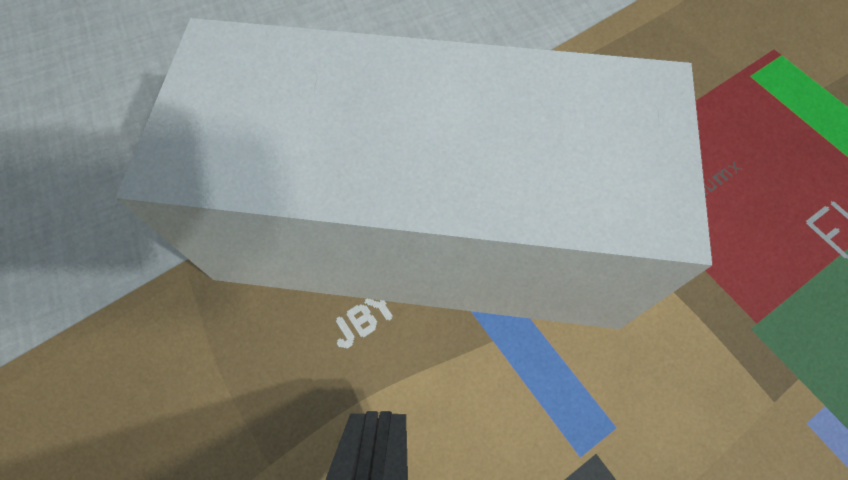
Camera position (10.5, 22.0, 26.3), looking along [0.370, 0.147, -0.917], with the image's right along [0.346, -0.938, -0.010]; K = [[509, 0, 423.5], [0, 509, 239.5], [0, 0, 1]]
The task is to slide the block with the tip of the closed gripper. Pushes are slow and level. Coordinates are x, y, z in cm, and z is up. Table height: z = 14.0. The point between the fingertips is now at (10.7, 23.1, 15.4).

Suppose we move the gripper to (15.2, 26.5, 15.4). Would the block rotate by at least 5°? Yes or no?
Yes
